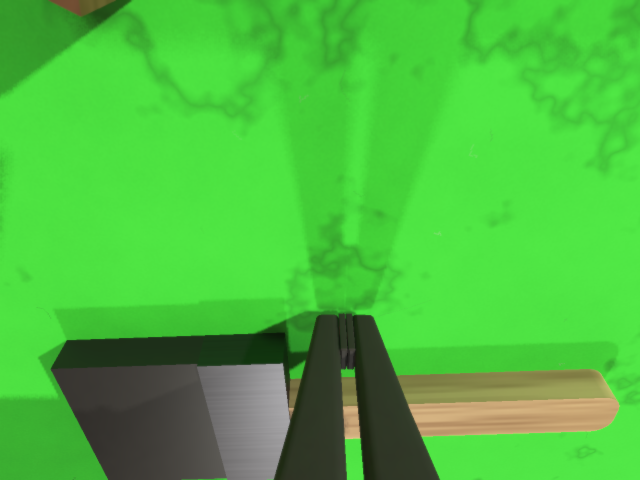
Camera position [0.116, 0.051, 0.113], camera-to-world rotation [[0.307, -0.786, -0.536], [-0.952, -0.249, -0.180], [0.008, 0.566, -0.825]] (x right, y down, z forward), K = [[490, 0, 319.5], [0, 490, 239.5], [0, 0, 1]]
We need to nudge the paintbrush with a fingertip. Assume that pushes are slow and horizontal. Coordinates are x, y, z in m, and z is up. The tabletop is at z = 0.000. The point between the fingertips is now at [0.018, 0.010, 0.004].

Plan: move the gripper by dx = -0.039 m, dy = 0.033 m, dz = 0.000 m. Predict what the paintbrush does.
It slides, and turns counterclockwise by about 20° (seen from above).
